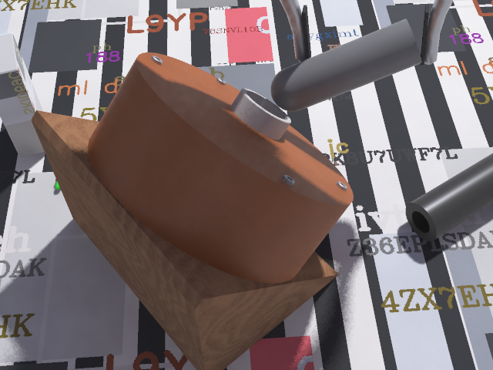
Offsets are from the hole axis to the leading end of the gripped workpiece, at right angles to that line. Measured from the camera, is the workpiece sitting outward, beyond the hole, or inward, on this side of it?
Outward
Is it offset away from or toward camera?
Away
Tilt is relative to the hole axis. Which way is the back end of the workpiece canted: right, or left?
It's canted right.
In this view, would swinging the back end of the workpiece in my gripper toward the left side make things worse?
No
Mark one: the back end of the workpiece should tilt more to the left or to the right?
left
